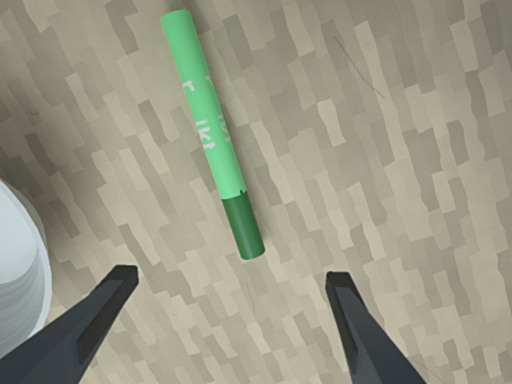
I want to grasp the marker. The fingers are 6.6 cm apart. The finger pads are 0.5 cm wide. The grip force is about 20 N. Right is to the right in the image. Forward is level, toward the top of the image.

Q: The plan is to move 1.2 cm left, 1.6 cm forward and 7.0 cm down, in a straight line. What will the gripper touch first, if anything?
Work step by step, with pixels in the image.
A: Path of the gripper's tip: [231, 277] to [220, 185]
Height above the table: 9.3 cm to 2.3 cm
Nothing is in the way.
Answer: Nothing
